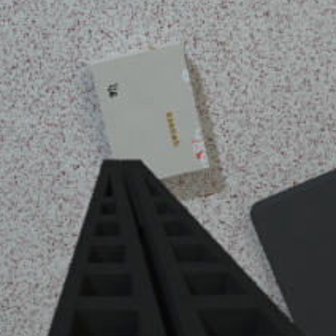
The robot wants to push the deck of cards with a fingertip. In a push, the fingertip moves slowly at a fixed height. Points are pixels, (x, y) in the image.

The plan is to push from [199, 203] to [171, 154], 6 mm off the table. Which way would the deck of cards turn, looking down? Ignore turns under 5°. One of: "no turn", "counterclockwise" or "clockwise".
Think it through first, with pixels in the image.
In the image, it goes mostly up.
The center of mass is at [148, 113].
The push's line passes through the center of mass.
Pushing up, through the center of mass, slides it with almost no turn.
Answer: no turn
